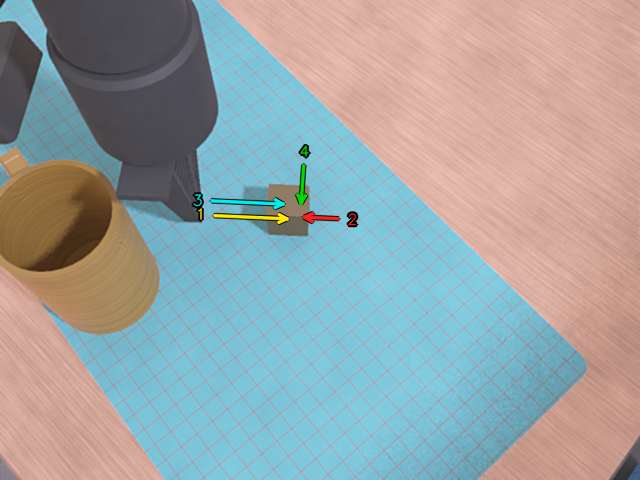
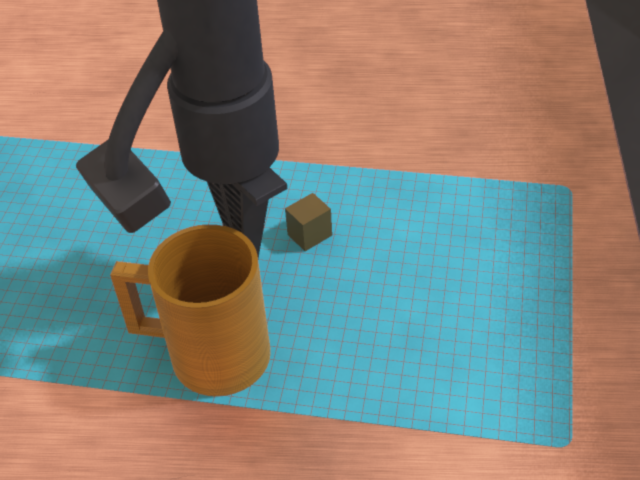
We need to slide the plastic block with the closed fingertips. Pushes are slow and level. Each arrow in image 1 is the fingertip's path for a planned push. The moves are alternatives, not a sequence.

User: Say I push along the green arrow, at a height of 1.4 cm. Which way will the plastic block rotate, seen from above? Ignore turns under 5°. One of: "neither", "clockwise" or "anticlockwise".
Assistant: clockwise

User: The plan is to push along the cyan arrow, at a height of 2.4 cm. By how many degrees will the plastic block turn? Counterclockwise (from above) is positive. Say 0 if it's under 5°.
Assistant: 0
